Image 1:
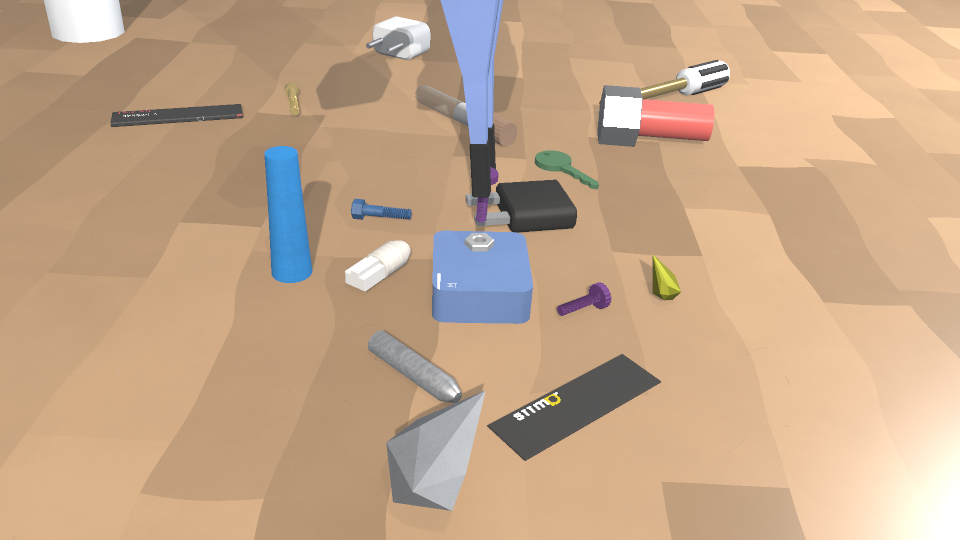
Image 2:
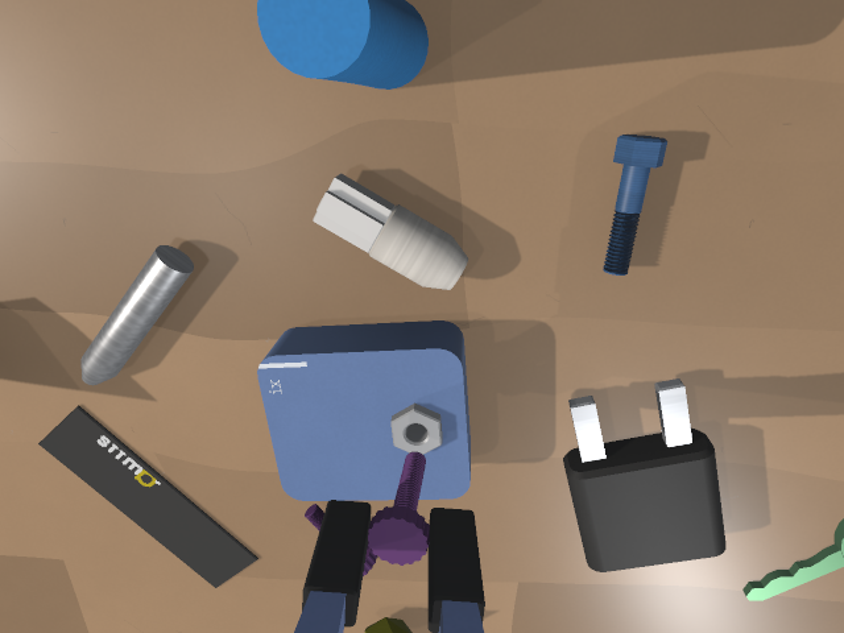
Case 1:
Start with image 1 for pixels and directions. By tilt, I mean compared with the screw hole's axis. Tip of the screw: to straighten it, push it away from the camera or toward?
Toward
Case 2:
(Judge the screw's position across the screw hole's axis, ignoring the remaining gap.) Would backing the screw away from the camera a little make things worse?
Yes
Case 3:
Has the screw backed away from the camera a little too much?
Yes
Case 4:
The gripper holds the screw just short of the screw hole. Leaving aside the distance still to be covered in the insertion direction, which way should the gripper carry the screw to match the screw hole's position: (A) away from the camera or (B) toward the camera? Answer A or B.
B
